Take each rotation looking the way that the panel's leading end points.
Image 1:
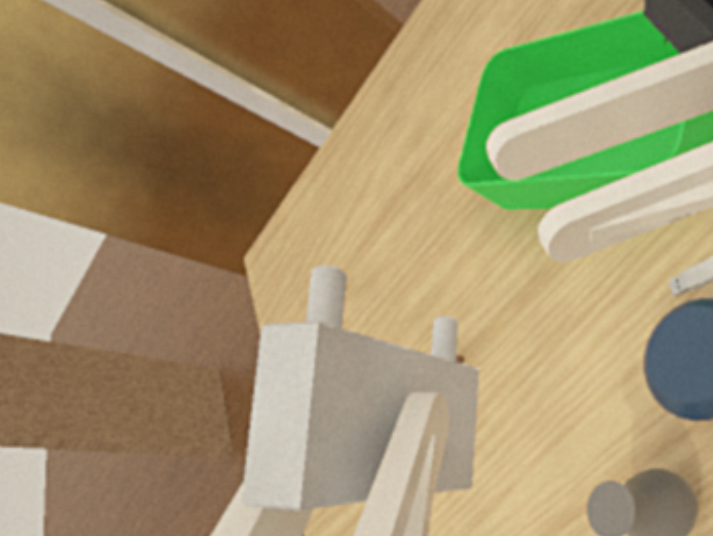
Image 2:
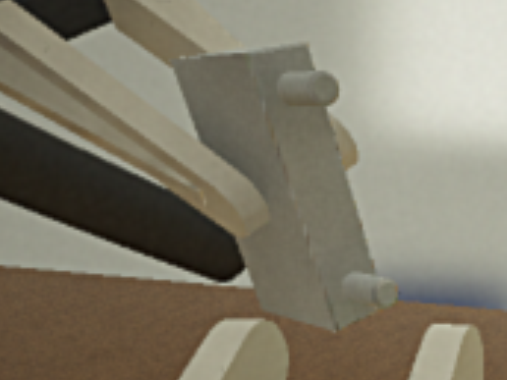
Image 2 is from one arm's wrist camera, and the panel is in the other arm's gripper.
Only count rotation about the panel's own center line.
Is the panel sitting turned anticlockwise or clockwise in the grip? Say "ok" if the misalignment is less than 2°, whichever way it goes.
Anticlockwise

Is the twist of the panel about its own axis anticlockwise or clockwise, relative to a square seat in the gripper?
Anticlockwise
